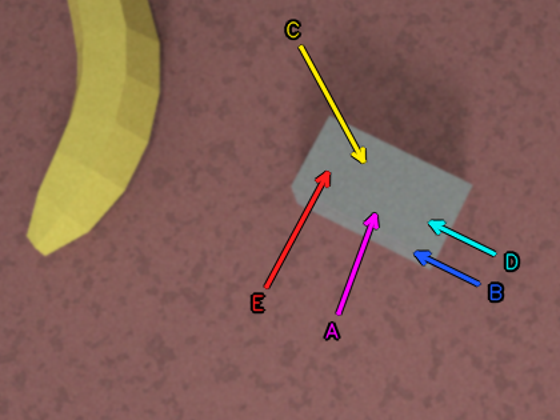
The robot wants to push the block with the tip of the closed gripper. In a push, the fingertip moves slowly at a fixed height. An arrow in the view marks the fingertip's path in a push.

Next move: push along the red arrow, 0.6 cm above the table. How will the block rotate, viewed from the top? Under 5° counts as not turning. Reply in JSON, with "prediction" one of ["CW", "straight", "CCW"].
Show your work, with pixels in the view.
The push goes from [266, 286] to [327, 173].
In the view, it goes mostly up.
The center of mass is at [381, 194].
The push's line passes left of the center of mass.
Pushing up, left of the center of mass, turns it clockwise.
Answer: {"prediction": "CW"}
